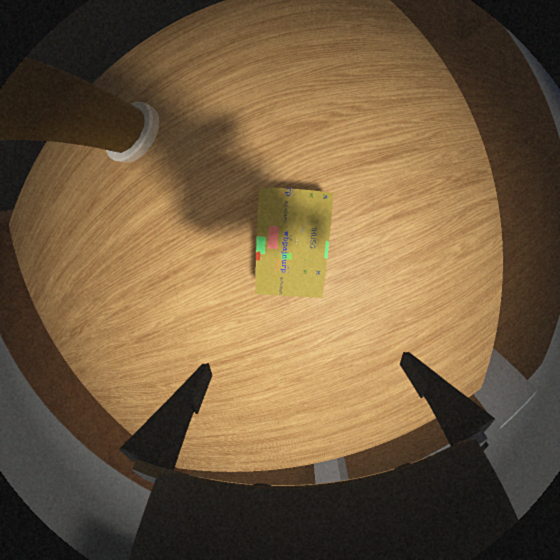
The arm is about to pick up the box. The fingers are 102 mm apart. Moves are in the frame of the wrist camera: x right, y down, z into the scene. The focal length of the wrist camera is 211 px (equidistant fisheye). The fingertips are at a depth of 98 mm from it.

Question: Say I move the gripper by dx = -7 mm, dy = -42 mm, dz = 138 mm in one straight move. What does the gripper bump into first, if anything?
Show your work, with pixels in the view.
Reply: Path of the gripper's tip: (309, 369) to (287, 282)
Height above the table: 169 mm to 25 mm
Nothing is in the way.
Answer: Nothing
